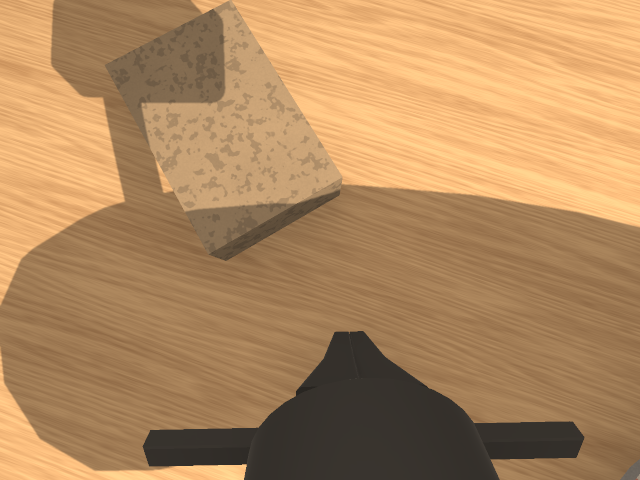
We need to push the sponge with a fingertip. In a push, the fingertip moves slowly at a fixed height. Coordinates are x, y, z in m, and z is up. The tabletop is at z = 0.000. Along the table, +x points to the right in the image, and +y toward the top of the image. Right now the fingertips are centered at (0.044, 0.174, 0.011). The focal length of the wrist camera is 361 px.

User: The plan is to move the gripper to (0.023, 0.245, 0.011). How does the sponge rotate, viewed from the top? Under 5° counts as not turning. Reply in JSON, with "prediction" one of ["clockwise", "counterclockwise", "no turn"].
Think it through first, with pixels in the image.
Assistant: The push goes from (349, 338) to (299, 170).
In the image, it goes mostly up.
The center of mass is at (228, 133).
The push's line passes right of the center of mass.
Pushing up, right of the center of mass, turns it counterclockwise.
Answer: {"prediction": "counterclockwise"}
